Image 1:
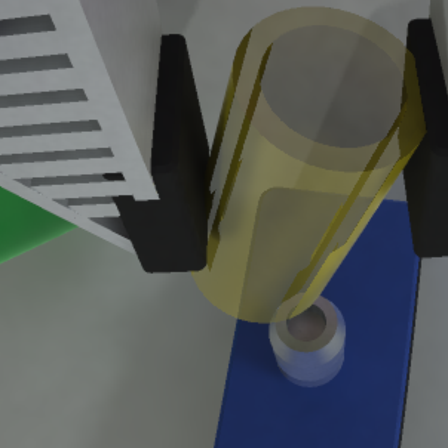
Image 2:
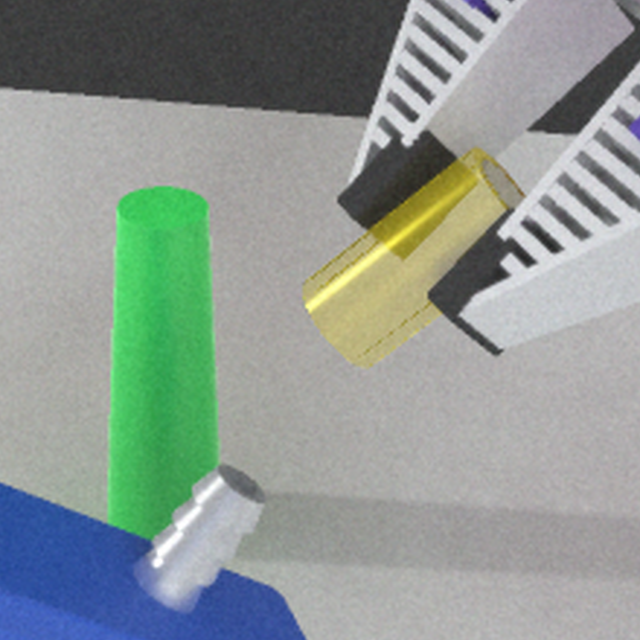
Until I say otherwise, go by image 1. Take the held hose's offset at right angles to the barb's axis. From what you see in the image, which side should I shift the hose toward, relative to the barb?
The right
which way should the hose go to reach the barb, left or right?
right
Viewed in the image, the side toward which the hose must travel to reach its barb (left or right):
Right
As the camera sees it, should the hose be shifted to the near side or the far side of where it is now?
the near side
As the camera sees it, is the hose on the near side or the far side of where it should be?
the far side
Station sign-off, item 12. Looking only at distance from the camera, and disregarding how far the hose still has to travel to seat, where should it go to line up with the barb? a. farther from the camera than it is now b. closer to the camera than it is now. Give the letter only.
b
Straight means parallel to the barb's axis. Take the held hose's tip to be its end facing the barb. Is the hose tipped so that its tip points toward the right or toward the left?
Its tip points toward the left.
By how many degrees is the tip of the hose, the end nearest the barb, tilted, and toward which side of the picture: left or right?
16° to the left
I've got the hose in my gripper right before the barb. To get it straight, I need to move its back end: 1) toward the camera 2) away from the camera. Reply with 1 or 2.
1
